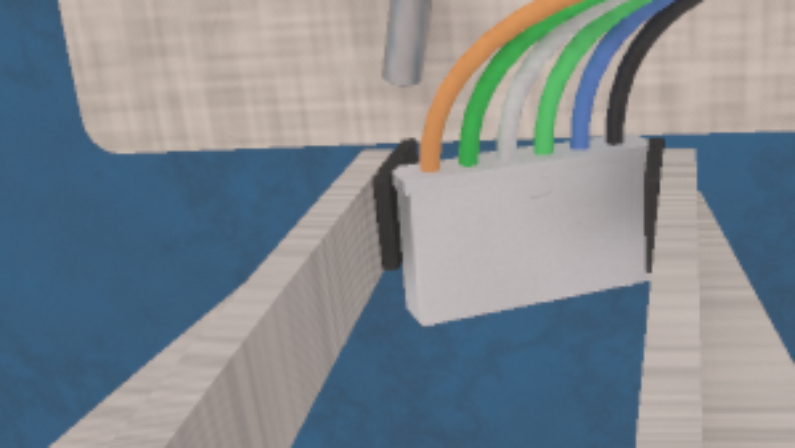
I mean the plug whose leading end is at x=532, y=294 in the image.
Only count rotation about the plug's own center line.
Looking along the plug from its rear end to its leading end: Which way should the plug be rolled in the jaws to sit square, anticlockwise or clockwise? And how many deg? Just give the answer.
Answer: 30 deg clockwise

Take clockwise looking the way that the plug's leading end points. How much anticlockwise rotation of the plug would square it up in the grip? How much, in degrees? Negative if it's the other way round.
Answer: -30

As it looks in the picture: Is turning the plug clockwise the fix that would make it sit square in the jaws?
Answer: Yes

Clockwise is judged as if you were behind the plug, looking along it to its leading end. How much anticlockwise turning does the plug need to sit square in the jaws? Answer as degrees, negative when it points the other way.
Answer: -30
